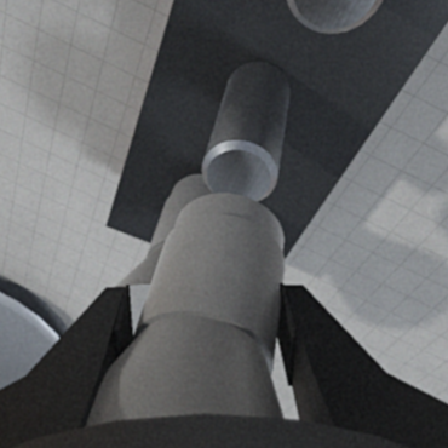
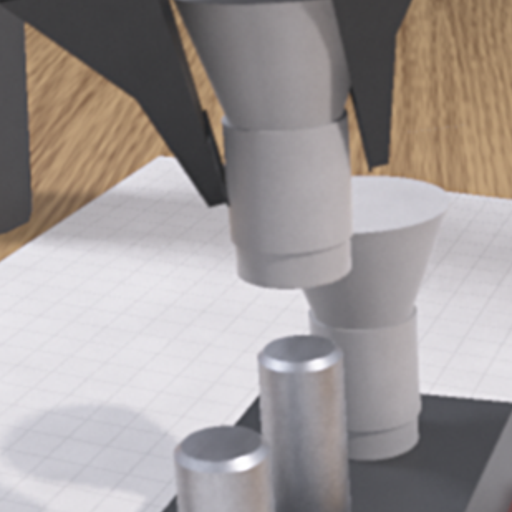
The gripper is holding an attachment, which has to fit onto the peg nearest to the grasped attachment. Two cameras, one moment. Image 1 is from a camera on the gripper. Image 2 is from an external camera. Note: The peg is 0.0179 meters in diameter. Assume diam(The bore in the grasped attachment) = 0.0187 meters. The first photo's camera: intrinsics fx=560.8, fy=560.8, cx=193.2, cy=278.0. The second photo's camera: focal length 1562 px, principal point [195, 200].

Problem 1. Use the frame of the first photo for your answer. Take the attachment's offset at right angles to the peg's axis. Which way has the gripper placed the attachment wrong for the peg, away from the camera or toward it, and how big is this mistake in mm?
Away from the camera, 4.3 mm.
